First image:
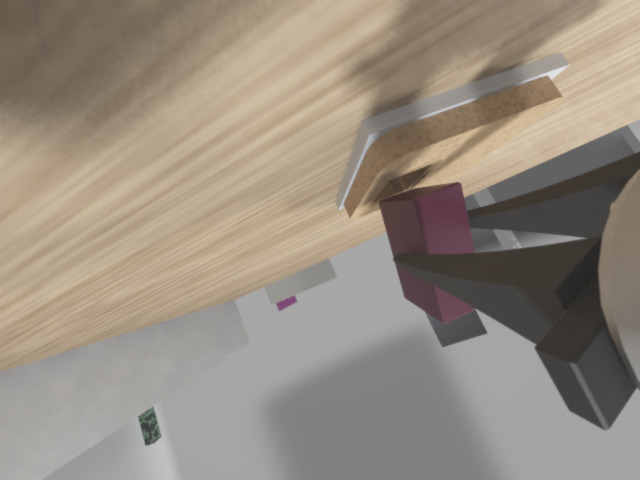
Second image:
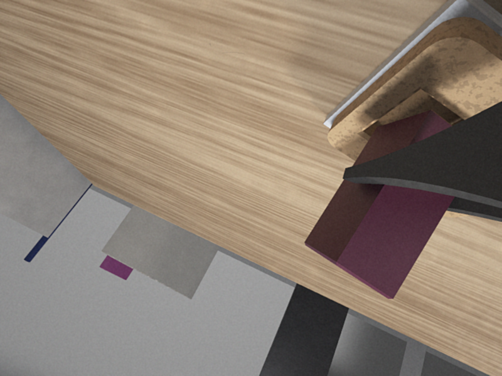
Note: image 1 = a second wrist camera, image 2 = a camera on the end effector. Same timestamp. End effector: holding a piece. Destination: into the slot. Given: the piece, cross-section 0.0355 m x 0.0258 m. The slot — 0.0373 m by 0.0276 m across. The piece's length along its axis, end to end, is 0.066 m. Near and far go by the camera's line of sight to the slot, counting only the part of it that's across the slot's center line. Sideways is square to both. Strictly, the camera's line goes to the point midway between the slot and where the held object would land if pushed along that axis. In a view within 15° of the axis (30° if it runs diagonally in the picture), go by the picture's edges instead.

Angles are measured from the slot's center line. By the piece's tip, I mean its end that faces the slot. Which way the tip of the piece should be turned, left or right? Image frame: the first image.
It should be turned to the left.
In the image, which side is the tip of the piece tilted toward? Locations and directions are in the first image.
Right
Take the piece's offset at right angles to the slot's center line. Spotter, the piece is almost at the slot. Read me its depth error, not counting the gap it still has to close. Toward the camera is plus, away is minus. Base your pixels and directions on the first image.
+7.9 mm
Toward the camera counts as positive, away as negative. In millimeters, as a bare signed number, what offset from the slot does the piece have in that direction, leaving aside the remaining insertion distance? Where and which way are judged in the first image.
7.9
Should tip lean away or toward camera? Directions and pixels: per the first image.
away
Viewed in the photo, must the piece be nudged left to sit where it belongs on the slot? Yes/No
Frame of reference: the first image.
Yes
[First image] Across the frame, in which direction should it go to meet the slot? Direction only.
left
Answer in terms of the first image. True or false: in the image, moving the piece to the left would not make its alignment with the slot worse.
True
